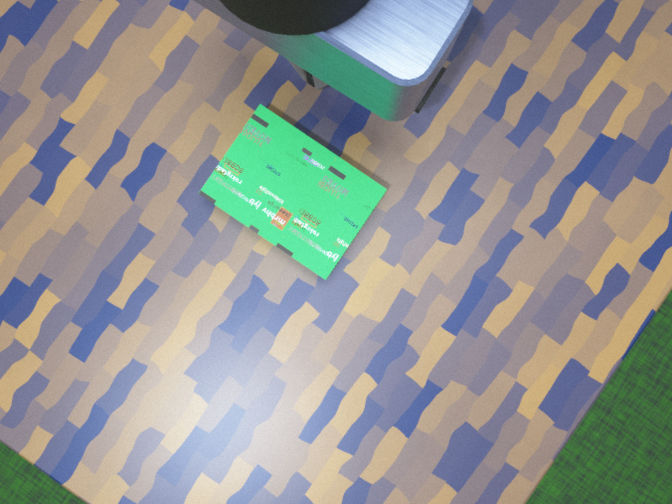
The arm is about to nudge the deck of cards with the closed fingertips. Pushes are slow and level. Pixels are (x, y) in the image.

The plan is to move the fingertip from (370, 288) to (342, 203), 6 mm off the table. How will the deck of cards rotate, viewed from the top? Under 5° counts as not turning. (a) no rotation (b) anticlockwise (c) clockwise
b
